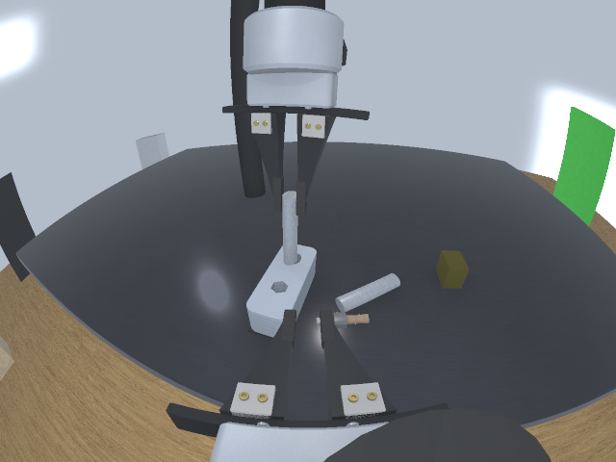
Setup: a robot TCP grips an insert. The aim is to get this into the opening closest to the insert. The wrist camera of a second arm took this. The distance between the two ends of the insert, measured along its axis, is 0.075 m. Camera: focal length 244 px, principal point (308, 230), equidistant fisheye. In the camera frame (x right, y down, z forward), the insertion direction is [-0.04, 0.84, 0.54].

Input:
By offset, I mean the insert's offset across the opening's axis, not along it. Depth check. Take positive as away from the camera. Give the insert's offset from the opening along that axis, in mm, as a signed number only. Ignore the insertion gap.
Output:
-4.6
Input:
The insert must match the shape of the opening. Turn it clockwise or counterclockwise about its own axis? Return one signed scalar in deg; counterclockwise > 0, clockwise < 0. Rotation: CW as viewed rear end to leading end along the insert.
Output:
-3
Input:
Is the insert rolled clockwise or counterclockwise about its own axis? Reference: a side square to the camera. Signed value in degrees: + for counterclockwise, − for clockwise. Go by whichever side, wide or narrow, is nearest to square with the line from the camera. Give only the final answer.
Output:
-16
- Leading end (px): (290, 259)
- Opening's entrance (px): (294, 258)
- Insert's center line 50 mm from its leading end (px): (290, 218)
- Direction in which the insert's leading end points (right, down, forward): [-0.04, 0.84, 0.54]
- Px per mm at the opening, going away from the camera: 0.6
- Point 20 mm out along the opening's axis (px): (294, 243)
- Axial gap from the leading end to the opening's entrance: 2.2 mm
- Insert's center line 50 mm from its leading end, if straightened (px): (290, 218)
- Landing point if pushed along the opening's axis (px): (290, 261)
